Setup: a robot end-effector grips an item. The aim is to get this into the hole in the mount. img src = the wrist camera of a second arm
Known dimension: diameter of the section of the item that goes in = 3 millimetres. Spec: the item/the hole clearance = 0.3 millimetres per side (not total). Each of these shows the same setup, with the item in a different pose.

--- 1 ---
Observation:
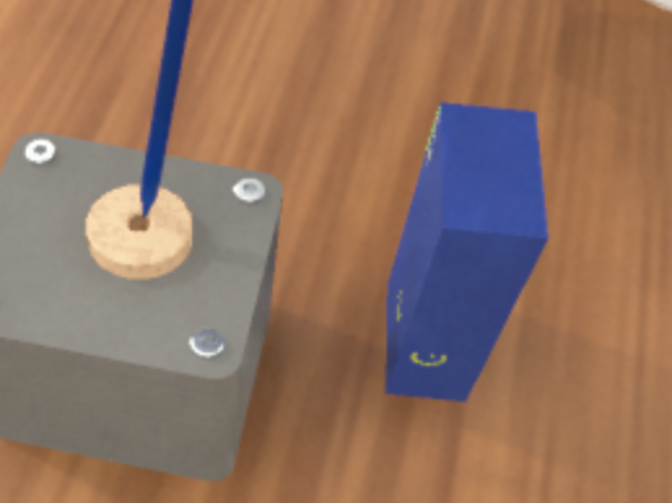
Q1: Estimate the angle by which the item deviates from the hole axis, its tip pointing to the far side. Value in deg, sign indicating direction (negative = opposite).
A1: -10.7
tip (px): [144, 217]
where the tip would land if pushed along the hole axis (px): [144, 218]

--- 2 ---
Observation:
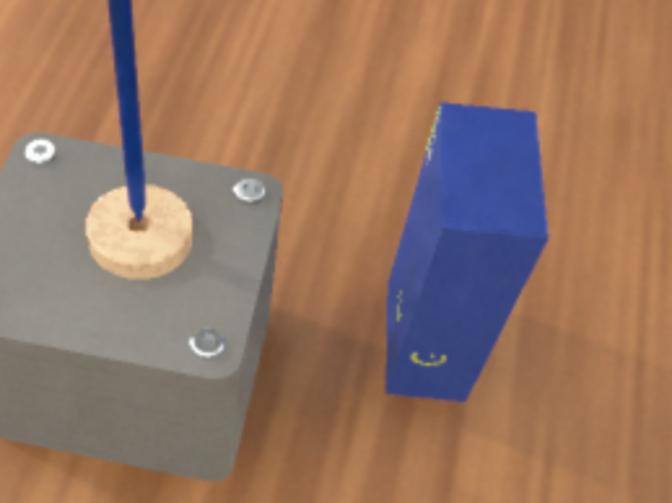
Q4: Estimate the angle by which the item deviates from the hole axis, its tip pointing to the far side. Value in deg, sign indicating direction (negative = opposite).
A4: 0.0
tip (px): [139, 221]
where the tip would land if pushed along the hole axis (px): [139, 222]
